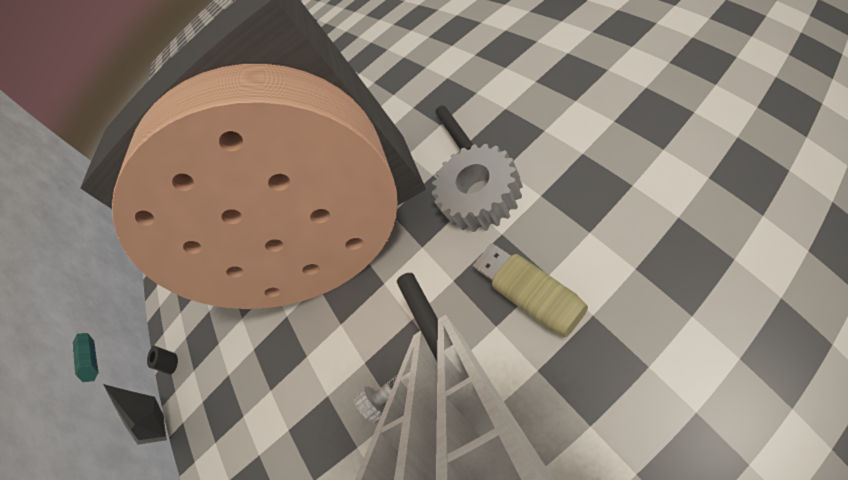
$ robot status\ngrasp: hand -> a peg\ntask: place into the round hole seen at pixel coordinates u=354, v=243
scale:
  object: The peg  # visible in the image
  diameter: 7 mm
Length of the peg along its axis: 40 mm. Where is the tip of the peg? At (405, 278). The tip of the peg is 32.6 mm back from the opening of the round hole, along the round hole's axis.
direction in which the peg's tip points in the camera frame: [-0.42, -0.70, 0.57]
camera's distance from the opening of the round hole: 17.7 cm
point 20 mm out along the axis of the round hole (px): (363, 281)
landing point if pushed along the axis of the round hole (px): (384, 213)
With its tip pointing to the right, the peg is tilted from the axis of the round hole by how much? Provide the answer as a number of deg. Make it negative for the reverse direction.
-8
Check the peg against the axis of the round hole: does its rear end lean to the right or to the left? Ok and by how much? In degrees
right, 8°
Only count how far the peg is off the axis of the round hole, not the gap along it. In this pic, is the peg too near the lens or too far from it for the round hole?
Too near
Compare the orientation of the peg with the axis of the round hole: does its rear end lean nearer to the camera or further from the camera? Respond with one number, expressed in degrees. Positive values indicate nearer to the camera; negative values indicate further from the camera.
0
